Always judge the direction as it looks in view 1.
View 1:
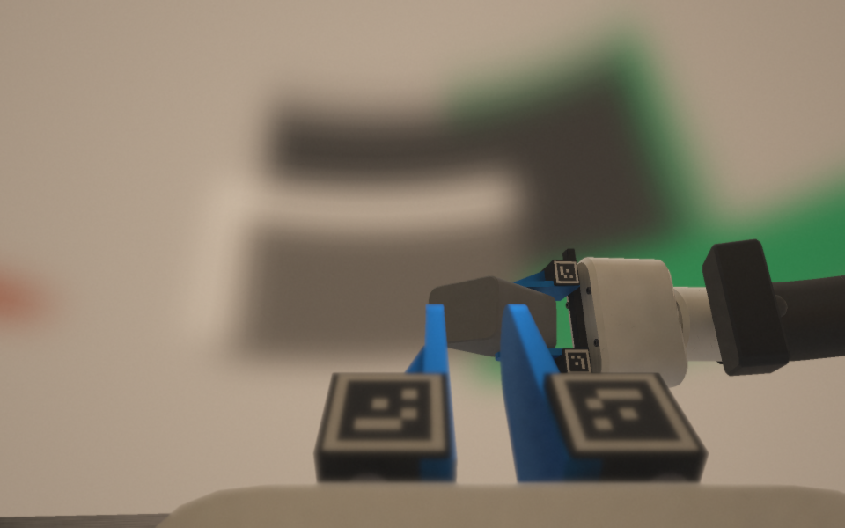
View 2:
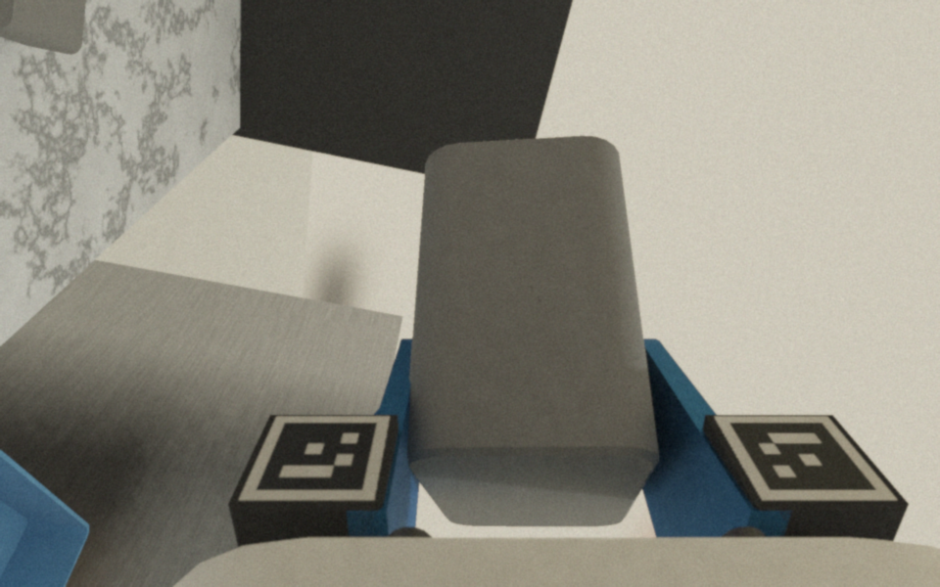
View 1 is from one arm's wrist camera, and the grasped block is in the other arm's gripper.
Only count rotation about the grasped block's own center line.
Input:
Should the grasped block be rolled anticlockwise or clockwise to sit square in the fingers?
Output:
Anticlockwise
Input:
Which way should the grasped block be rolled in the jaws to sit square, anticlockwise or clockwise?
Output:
Anticlockwise
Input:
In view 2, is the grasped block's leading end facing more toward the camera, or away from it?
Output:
Away
